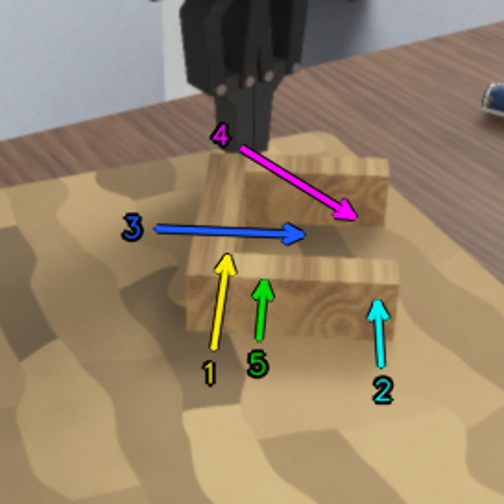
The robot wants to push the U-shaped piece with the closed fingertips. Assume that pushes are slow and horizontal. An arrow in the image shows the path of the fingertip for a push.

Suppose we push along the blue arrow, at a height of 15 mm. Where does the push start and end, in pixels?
From [157, 228] to [300, 234]

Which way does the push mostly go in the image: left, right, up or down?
right

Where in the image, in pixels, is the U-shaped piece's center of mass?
[271, 237]

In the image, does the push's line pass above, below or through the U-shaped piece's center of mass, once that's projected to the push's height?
Through it

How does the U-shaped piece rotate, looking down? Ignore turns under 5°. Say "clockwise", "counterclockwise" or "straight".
straight
